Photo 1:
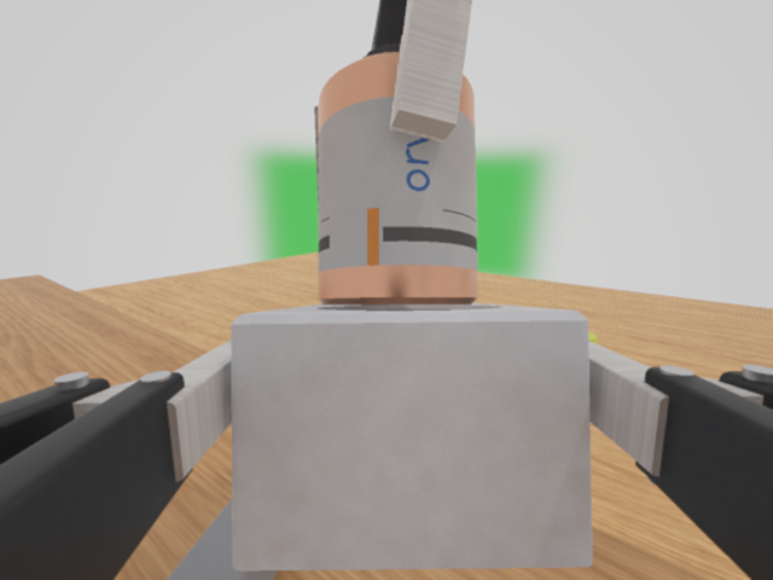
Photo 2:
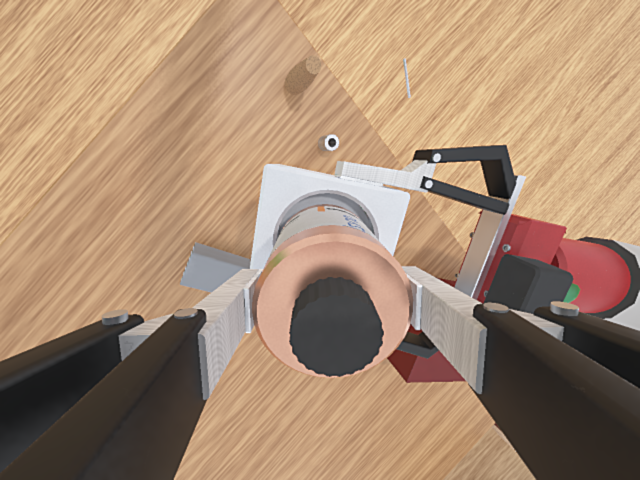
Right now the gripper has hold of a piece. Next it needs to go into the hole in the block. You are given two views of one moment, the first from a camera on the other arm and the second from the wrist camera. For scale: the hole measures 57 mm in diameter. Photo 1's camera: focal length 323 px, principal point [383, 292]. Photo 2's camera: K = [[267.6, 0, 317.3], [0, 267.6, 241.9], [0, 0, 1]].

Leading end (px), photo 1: [397, 304]
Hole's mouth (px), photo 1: [408, 306]
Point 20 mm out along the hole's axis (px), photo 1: [407, 248]
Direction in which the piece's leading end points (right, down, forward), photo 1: [0.01, 1.00, -0.04]
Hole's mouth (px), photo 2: [326, 243]
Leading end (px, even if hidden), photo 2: [324, 250]
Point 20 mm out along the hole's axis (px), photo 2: [329, 255]
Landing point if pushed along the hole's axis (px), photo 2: [324, 249]
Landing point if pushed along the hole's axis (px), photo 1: [397, 306]

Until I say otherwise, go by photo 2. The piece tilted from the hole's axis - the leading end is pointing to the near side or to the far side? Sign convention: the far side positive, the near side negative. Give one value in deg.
+0.8

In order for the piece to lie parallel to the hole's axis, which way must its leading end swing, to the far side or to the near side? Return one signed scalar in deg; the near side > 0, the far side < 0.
+0.8

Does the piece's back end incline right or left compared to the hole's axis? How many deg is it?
Left, 1.3 deg

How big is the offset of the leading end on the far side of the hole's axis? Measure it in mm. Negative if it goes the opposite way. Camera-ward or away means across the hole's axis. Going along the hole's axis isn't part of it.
+3.1

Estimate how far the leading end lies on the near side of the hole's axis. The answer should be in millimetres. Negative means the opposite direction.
-3.1

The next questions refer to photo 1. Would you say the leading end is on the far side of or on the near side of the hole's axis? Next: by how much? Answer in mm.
Far side, 0.3 mm
